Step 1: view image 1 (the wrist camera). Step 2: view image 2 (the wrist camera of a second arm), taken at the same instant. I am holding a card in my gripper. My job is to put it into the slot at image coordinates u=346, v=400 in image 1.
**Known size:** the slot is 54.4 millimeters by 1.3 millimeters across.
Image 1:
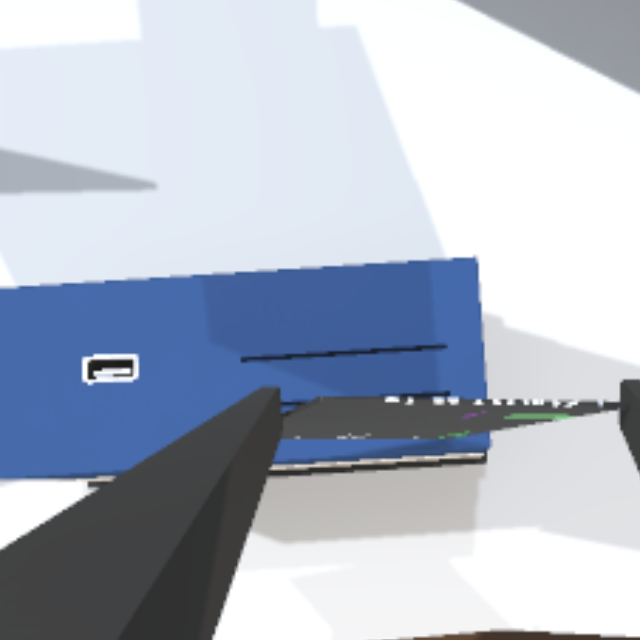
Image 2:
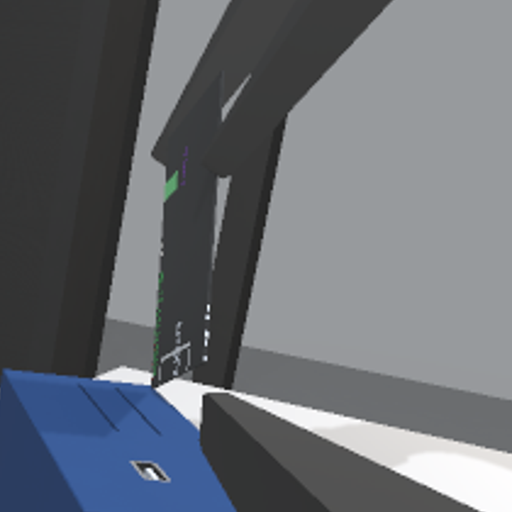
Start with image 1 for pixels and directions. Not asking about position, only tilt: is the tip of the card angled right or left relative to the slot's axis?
left

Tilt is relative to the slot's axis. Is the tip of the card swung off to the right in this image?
No.

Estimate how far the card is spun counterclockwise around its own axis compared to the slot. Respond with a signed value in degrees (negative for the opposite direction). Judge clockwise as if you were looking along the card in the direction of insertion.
-2.6

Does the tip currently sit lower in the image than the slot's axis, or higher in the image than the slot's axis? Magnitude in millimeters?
10 mm lower

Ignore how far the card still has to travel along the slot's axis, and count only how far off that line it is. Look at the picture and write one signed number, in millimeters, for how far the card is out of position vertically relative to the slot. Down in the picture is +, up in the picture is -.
+10 mm

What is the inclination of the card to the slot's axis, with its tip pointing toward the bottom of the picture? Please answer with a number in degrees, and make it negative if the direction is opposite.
1.3

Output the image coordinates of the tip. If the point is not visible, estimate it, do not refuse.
[343, 437]

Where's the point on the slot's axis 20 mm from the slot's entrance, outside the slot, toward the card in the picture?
[337, 392]

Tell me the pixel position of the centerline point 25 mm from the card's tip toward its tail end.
[373, 430]

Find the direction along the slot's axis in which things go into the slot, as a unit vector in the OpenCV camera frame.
[0.01, 0.12, 0.99]

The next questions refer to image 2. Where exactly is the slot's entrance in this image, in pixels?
[136, 409]

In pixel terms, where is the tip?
[176, 377]

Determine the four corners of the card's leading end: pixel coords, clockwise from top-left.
[152, 388], [201, 364], [204, 364], [154, 388]

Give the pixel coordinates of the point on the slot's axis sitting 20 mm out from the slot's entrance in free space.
[148, 345]

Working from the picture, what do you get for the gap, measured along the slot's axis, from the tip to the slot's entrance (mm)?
11

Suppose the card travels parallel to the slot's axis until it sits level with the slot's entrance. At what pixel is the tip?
[169, 413]

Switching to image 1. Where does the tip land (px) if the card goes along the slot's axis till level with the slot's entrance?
[348, 439]
